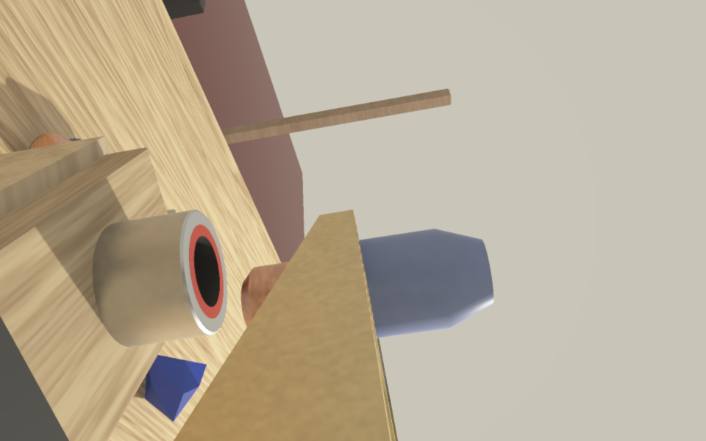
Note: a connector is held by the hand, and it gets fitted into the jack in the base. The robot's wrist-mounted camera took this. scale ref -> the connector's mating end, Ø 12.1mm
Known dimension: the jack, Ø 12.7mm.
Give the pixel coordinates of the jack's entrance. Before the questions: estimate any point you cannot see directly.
(207,271)
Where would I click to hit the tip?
(249,305)
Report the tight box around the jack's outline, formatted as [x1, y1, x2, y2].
[193, 235, 219, 306]
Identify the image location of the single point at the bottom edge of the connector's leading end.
(252,331)
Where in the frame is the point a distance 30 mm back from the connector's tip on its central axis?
(433,279)
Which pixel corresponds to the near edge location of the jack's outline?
(194,271)
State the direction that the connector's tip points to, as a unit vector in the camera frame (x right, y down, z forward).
[-0.98, 0.15, 0.09]
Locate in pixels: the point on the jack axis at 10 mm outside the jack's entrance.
(262,262)
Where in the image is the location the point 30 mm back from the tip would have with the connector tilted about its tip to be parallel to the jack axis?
(433,277)
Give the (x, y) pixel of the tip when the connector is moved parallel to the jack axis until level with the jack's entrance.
(198,313)
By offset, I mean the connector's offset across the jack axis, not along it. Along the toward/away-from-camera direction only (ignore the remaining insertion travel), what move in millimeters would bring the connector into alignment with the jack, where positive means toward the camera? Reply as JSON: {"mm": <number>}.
{"mm": -7.0}
